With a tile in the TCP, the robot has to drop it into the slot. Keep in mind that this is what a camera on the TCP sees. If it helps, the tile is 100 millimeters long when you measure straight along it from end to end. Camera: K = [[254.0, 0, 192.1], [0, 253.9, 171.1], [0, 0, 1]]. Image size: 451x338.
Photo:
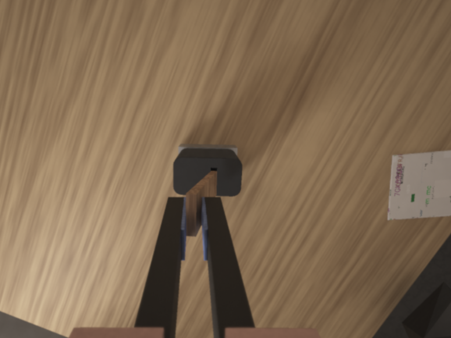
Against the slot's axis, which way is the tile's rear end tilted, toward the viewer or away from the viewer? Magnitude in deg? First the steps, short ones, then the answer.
Tip at (213, 182)
50 mm back along its center line: (205, 194)
If it were straight, that would be at (215, 204)
The difference has a component of 10.1 px toward the viewer
At about 1.47 px/mm, that's 10.1 / 1.47 = 6.9 mm
Its rear end leans asin(6.9 / 50) = 8° that way, so its tip points away from the viewer
=> Toward, 8 deg

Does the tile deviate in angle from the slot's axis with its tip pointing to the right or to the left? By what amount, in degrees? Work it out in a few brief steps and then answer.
Tip at (213, 182)
50 mm back along its center line: (205, 194)
If it were straight, that would be at (215, 204)
The difference has a component of 9.1 px to the left
At about 1.56 px/mm, that's 9.1 / 1.56 = 5.8 mm
Its rear end leans asin(5.8 / 50) = 7° that way, so its tip points to the right
=> Right, 7 deg

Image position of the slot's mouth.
(213, 179)

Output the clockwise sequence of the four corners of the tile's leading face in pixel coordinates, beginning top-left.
(211, 171), (216, 171), (216, 194), (210, 194)

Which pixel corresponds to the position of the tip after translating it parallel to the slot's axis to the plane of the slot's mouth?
(213, 180)
